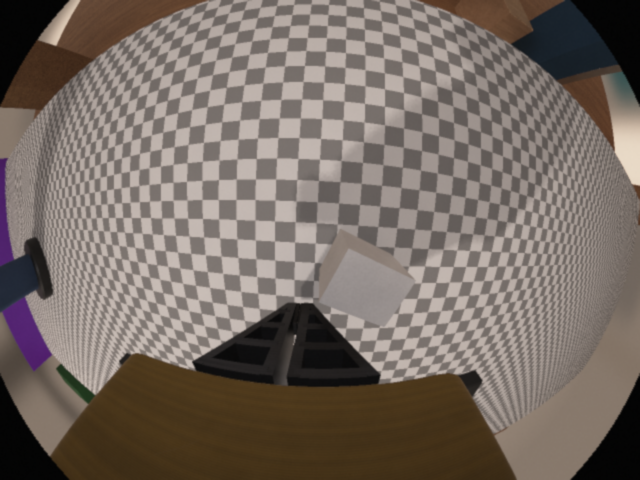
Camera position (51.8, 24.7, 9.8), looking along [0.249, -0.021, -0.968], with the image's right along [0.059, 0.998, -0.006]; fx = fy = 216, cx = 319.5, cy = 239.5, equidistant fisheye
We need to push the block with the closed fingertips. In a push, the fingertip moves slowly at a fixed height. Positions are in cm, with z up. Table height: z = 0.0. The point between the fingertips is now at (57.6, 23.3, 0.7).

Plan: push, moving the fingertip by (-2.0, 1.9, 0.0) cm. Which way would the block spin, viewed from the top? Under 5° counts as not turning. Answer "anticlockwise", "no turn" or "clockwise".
clockwise

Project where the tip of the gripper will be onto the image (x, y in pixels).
(337, 269)

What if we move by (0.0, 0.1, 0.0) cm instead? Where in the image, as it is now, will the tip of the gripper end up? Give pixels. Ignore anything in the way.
(302, 308)

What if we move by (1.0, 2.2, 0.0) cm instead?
(345, 322)
